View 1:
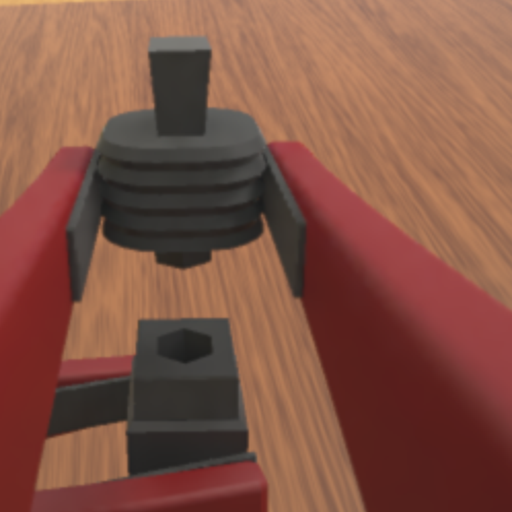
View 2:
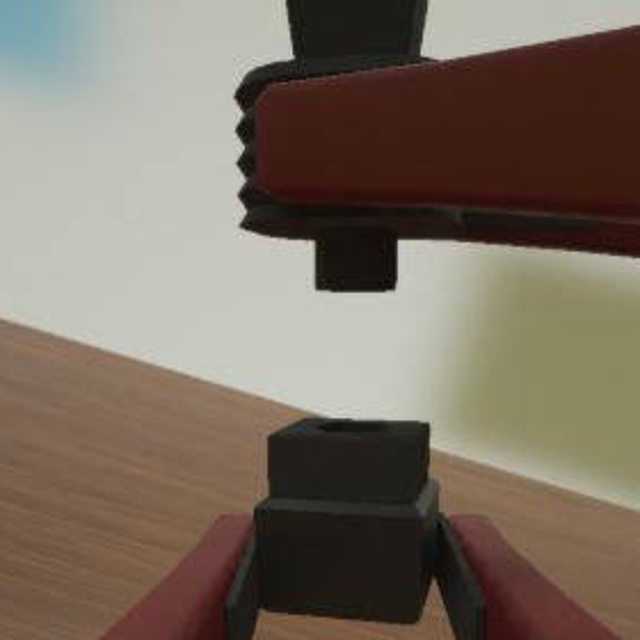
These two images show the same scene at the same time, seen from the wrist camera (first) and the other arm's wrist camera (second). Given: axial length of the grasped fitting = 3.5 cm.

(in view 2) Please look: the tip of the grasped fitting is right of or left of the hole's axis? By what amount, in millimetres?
0.0 mm
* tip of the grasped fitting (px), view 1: (182, 256)
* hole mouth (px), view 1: (184, 345)
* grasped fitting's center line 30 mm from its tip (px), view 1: (179, 76)
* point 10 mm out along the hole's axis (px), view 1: (183, 294)
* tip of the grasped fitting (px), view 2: (355, 291)
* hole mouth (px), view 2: (353, 427)
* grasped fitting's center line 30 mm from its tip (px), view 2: (357, 13)
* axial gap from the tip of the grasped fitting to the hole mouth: 17.1 mm
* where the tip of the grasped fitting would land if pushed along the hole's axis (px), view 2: (353, 427)
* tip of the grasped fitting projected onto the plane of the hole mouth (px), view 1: (184, 345)
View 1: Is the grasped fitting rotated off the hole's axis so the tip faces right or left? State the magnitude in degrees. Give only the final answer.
0°
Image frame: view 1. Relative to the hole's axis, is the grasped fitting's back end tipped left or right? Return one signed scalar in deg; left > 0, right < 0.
0
